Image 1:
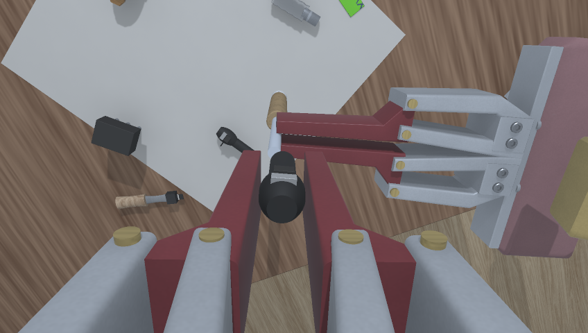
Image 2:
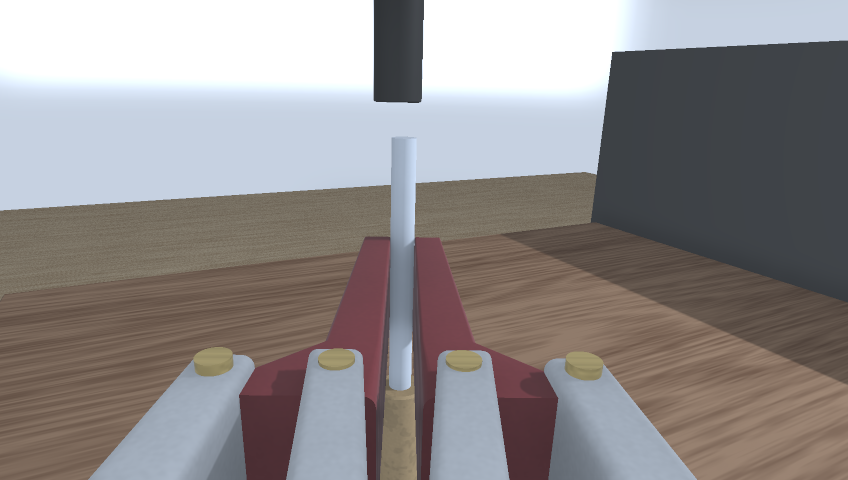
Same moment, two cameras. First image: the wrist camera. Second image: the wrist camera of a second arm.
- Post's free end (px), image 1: (274, 153)
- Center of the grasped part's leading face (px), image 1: (282, 162)
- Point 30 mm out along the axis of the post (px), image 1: (271, 178)
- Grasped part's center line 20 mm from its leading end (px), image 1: (282, 180)
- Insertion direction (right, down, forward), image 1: [-0.01, -0.35, 0.94]
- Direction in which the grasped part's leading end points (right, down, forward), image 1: [-0.01, -0.35, 0.94]
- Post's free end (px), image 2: (404, 137)
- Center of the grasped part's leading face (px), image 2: (397, 102)
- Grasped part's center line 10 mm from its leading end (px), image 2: (398, 52)
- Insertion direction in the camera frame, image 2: [-0.02, 0.96, 0.28]
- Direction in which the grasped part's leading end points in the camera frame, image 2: [-0.02, 0.96, 0.28]
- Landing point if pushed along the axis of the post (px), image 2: (397, 139)
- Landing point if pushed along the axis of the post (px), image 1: (282, 157)

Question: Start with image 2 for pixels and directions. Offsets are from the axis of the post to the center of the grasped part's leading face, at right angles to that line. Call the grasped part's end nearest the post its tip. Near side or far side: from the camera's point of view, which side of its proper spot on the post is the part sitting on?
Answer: Near side

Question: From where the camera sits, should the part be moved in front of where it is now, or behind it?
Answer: behind

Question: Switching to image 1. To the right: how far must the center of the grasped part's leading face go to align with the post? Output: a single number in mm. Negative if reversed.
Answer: -3.8
